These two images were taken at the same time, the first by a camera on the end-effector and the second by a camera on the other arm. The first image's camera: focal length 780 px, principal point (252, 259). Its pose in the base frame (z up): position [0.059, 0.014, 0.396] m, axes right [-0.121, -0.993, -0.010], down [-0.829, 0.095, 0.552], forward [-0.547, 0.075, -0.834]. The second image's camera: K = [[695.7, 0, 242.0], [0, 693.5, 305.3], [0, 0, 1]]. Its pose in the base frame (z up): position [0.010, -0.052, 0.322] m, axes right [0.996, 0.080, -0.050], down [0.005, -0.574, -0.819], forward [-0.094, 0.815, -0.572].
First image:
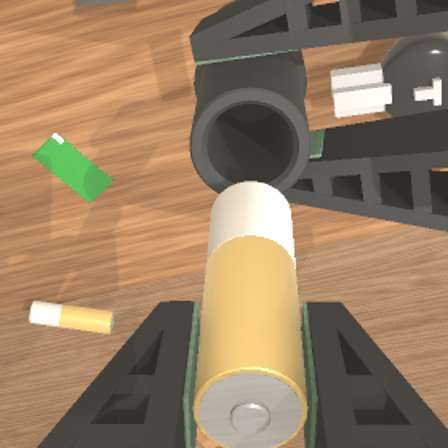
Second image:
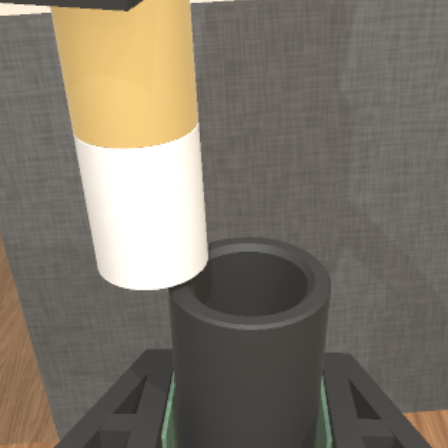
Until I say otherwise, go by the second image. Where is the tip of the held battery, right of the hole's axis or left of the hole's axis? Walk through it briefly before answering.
Tip at (153, 261), hole at (249, 277)
Gap along the axis ≈ 0.6 mm
Pushed straight in, it lands at (153, 265)
Its miss has a component of 95.6 px left
Scale that way ≈ 7.75 px/mm
Offset = 95.6 / 7.75 = 12.3 mm
Answer: Left
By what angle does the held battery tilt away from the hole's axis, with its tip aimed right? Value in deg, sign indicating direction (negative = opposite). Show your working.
Tip at (153, 261)
20 mm back along its center line: (134, 112)
If it were straight, that would be at (142, 112)
The difference has a component of 7.5 px left
At about 8.9 px/mm, that's 7.5 / 8.9 = 0.8 mm
Its rear end leans asin(0.8 / 20) = 2° that way, so its tip points right
Answer: 2
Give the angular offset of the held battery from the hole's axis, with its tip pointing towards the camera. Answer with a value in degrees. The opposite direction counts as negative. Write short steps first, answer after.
If it were straight, the held battery would be seen about 58° from end-on
It's seen about 59° from end-on
Its rear end leans 59 - 58 = 1° away from the camera, so its tip points towards the camera
Answer: 1
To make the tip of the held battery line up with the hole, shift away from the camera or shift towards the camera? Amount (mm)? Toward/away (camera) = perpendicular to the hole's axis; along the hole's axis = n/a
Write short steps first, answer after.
The second image: tip at (153, 261), hole at (249, 277)
The first image: tip at (250, 216), hole at (250, 147)
Let g be the gap along the axis, d the offset away from the second image's camera, and s the offset to the right in the second image
s ≈ -12.3 mm
In the second image it looks 1.8 mm out along the axis: 0.83 g + 0.56 d + 0.05 s = 1.8
In the first image it looks 0.2 mm across the axis (right is positive): -0.96 d - 0.27 s = 0.2
Solving: g = 0.7 mm, d = 3.3 mm
Answer: Towards, 3.3 mm
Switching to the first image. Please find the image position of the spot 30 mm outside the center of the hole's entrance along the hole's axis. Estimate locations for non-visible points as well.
(249, 229)
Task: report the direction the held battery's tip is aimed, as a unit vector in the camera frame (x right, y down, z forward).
[0.00, -0.53, 0.85]
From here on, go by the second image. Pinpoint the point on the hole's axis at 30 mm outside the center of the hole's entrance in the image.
(254, 34)
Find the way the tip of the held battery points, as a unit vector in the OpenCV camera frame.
[0.03, 0.81, 0.58]
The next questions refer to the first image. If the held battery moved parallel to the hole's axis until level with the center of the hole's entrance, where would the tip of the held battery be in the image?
(250, 214)
